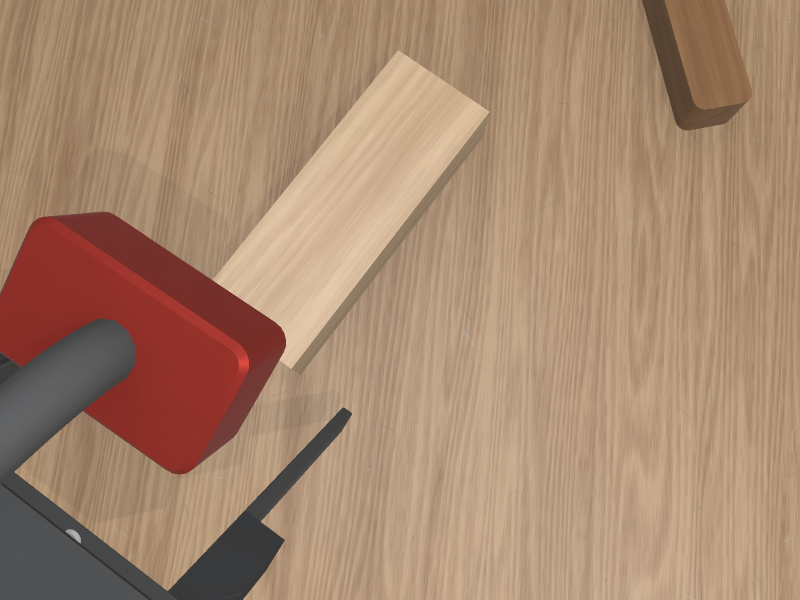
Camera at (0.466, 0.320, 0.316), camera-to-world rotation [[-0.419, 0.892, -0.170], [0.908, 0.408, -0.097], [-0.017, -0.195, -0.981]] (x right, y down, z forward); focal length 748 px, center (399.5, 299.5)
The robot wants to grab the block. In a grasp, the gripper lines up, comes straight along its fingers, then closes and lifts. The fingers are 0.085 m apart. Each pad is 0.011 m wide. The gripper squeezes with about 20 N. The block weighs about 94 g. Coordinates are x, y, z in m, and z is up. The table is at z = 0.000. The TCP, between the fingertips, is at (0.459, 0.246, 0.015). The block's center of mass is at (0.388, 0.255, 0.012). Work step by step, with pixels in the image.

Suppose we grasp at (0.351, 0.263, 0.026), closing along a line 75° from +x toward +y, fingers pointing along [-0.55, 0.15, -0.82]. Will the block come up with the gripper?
Open fingertips: (325, 70) and (483, 193)
Their height above the table: 0.026 m
Way in: clear.
The fingers overlap it by 0.002 m from their tips.
They meet a corner or a slope.
That's too steep for friction to hold.
Answer: No
